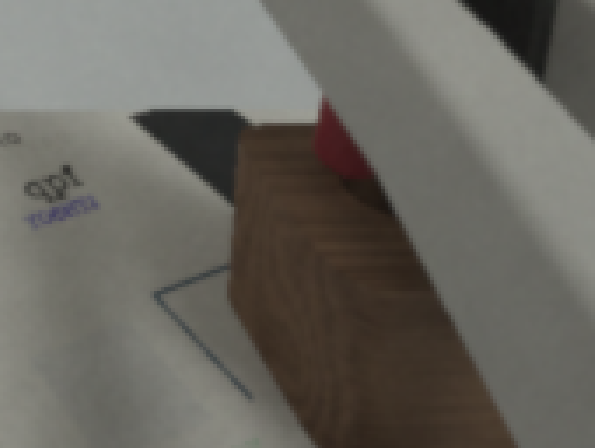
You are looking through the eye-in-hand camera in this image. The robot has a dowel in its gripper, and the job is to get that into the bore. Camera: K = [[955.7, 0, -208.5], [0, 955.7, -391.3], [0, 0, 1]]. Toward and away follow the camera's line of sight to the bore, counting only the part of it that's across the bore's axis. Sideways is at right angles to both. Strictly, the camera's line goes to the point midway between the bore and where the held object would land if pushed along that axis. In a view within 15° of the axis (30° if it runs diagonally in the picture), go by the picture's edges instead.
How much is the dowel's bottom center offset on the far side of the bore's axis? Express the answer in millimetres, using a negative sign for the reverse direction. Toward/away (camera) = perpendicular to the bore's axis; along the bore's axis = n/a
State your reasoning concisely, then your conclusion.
Bottom at (343, 160), bore at (383, 189)
Gap along the axis ≈ 0.5 mm
Pushed straight in, it lands at (343, 164)
Its miss has a component of 10.7 px to the far side
Scale that way ≈ 5.15 px/mm
Offset = 10.7 / 5.15 = 2.1 mm
So: 2.1
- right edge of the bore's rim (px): (422, 202)
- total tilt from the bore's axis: 7°
